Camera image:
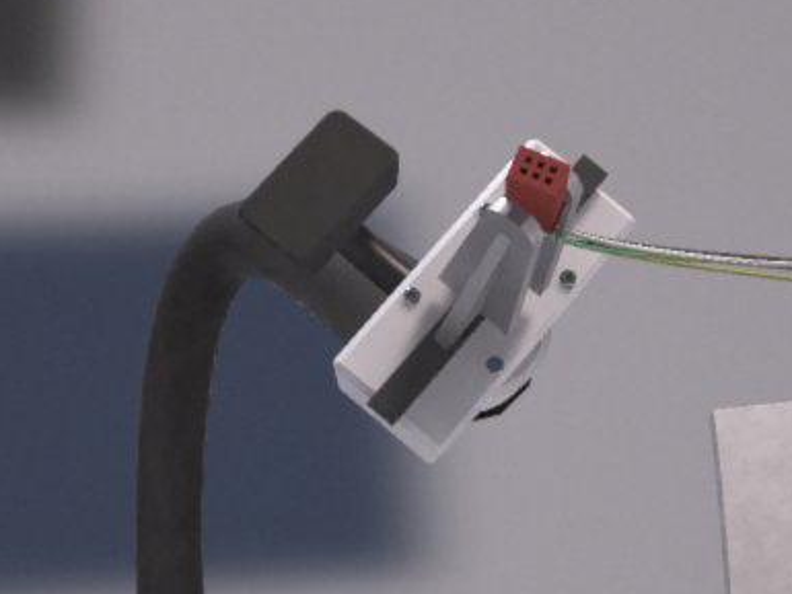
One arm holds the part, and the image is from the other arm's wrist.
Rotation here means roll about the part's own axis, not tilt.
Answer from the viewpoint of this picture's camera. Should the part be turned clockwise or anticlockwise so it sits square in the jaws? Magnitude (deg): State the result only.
15° clockwise

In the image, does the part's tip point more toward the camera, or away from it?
Toward

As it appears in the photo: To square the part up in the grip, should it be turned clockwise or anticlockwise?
Clockwise
